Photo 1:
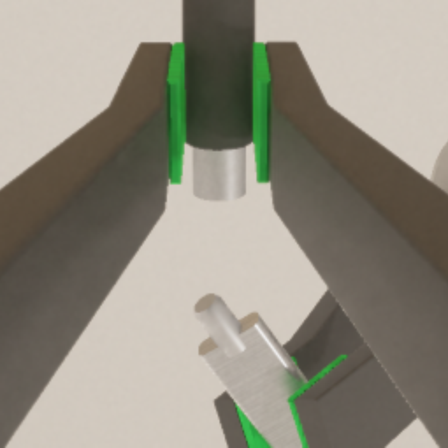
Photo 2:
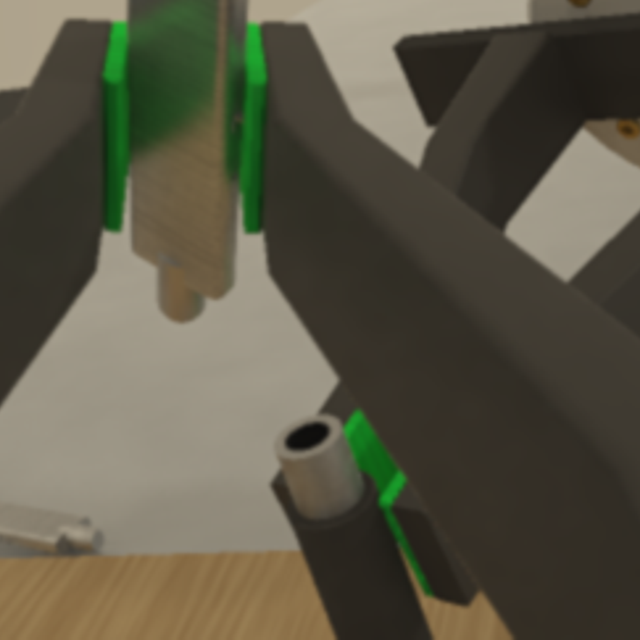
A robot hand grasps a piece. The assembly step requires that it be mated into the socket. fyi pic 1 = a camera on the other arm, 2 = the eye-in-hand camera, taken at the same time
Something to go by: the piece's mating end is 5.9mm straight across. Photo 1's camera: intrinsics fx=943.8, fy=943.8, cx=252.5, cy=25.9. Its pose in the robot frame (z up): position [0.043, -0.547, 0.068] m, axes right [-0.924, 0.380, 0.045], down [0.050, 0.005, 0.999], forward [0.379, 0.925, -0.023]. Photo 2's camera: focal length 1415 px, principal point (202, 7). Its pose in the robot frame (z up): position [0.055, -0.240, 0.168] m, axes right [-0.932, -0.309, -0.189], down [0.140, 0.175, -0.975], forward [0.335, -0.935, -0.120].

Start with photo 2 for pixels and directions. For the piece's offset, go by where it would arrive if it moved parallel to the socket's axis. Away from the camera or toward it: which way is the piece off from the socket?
toward

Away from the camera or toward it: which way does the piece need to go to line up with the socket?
away

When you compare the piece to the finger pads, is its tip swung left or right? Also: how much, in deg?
0.0°

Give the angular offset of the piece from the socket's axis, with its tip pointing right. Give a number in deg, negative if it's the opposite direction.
-14.5

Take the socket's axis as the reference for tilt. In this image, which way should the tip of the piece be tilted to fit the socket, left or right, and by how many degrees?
Right, 14.5 degrees

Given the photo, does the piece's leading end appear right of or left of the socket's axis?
left

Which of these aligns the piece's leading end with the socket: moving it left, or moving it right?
right

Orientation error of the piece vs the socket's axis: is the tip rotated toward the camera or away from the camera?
away

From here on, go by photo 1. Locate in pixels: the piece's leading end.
(204, 302)

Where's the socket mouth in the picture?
(219, 192)

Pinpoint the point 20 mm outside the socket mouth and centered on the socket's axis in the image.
(220, 302)

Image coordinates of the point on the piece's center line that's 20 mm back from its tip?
(262, 378)

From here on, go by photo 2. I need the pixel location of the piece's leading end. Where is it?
(182, 307)

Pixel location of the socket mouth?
(307, 436)

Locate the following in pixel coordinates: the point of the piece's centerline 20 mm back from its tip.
(183, 193)

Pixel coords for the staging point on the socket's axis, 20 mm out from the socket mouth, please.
(254, 299)

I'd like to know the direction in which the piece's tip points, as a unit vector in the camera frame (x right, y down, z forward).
[-0.02, 0.76, 0.65]

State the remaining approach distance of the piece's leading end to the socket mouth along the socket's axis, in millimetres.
24 mm

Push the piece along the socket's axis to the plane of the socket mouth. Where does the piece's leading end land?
(249, 477)

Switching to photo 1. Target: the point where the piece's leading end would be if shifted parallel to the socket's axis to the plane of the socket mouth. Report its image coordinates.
(203, 175)

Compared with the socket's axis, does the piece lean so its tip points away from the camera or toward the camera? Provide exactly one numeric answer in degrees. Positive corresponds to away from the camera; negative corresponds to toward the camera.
-8.4

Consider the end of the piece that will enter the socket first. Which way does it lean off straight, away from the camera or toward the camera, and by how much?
Toward the camera, 8.4°
